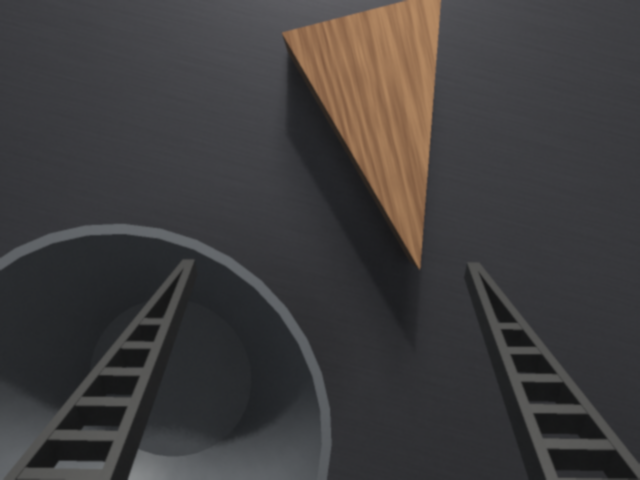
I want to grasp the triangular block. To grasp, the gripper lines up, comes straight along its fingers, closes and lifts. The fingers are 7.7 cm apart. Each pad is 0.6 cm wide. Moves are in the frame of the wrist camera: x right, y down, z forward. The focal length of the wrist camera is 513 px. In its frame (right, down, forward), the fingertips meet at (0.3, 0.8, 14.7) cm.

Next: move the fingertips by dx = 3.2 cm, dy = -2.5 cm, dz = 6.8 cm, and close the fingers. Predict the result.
It's held firmly, and lifts cleanly.
